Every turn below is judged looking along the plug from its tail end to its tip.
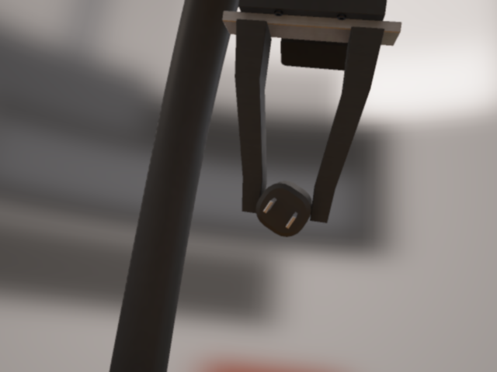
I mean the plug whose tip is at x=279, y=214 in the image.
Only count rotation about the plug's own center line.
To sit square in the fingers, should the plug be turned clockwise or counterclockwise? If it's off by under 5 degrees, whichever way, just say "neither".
clockwise
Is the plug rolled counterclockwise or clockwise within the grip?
counterclockwise
